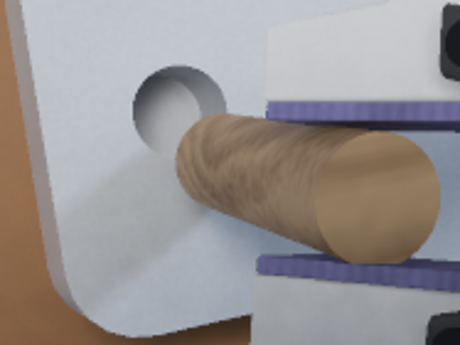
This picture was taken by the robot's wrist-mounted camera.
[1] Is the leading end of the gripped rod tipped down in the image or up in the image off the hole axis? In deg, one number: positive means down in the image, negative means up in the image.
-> -5

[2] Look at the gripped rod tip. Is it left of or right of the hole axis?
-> right

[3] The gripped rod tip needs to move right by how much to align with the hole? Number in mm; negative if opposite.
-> -4.2

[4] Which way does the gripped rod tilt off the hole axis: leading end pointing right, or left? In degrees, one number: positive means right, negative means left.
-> -1

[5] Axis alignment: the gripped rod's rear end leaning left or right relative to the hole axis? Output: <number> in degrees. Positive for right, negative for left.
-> +1

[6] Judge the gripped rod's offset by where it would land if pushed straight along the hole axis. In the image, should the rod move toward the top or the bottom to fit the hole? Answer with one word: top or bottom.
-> top

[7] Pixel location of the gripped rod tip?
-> (223, 161)

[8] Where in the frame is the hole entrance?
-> (180, 112)

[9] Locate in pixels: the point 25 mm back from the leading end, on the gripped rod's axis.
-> (284, 176)

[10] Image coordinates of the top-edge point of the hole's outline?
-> (181, 65)

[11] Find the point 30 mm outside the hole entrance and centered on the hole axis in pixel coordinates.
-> (239, 96)

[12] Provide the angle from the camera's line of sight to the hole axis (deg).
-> 14 degrees

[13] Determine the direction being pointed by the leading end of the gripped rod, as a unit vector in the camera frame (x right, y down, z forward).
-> [-0.48, -0.04, 0.88]

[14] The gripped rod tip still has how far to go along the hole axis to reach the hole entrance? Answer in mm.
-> Unclear when looking along the axis: roughly 5 to 23 mm. A side view would settle it.

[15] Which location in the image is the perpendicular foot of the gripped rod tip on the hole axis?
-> (193, 108)

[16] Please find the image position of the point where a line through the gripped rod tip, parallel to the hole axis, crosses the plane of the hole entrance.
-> (209, 162)
